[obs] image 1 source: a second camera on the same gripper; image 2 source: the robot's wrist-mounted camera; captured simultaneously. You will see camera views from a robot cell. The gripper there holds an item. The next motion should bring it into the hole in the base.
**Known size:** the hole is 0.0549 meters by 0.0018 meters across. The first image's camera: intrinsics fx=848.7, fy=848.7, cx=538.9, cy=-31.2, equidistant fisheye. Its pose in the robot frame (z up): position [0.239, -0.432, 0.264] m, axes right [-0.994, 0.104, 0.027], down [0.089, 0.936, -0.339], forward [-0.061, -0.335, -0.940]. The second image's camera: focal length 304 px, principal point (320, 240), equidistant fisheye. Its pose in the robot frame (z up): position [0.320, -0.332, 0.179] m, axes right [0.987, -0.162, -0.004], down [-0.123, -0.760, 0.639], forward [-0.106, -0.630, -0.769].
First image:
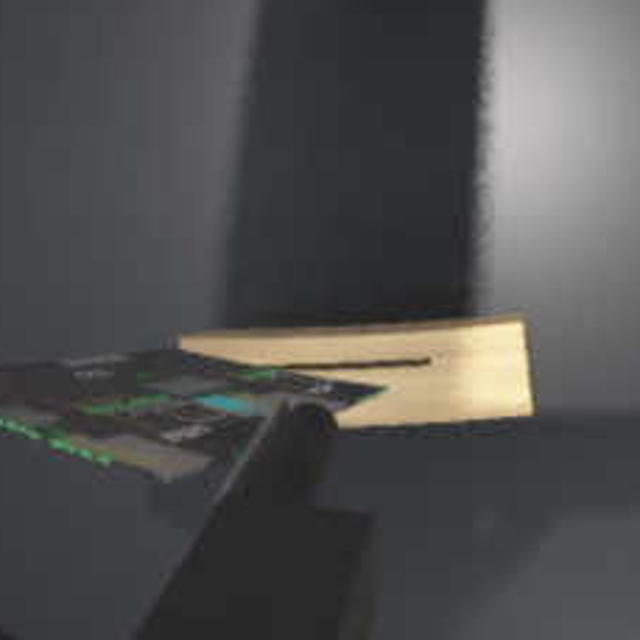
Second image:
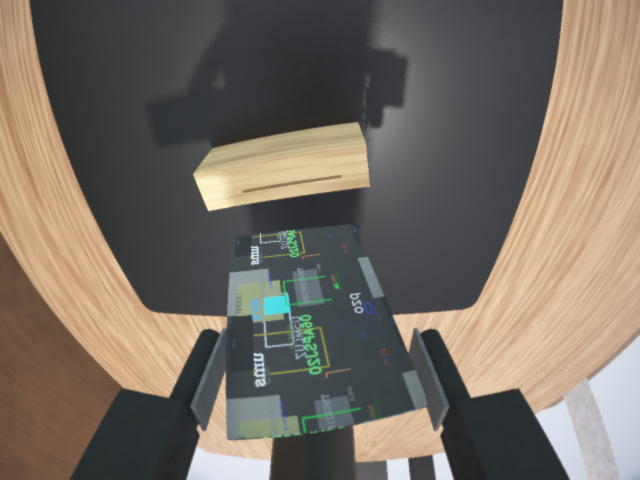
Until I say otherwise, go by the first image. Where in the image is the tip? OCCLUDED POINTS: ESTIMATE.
(275, 370)

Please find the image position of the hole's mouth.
(327, 366)

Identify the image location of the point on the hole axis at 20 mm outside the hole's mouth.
(310, 375)

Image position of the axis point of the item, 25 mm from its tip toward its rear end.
(220, 383)

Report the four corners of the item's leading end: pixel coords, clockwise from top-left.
(179, 348), (382, 385), (382, 389), (179, 352)

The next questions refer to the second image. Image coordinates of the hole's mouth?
(290, 184)

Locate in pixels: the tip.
(293, 230)

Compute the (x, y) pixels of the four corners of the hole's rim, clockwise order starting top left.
(242, 190), (340, 175), (340, 178), (243, 193)

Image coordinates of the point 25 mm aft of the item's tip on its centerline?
(300, 269)

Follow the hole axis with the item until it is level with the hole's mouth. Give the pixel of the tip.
(298, 188)

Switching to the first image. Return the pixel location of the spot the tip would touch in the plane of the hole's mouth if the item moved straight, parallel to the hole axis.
(313, 354)

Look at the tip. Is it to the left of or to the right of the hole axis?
left

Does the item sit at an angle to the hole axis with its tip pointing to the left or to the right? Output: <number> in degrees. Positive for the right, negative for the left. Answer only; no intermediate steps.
10

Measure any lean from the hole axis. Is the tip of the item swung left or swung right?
It's swung right.

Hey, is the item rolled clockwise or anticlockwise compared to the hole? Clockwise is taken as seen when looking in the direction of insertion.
clockwise

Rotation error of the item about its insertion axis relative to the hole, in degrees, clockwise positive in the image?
+9

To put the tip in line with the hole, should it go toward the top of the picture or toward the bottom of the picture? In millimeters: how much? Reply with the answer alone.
3.0 mm down

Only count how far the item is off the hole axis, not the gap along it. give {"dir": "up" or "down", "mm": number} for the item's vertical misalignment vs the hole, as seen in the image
{"dir": "up", "mm": 3.0}
